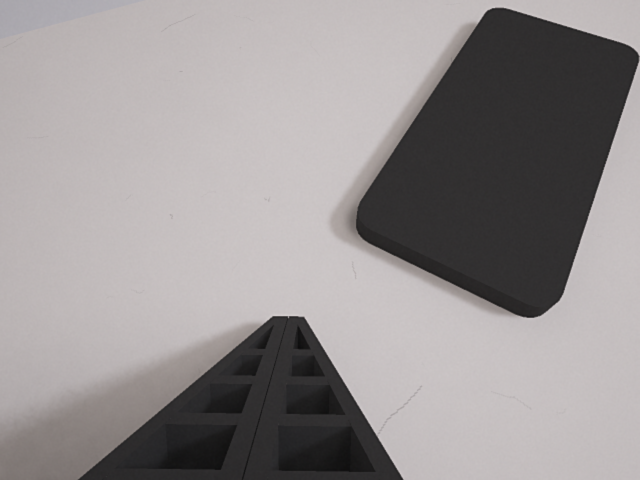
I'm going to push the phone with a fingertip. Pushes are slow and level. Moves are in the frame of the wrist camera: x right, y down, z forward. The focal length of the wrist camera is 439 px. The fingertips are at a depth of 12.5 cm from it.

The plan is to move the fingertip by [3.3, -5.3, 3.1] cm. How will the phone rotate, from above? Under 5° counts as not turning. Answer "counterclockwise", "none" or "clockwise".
clockwise
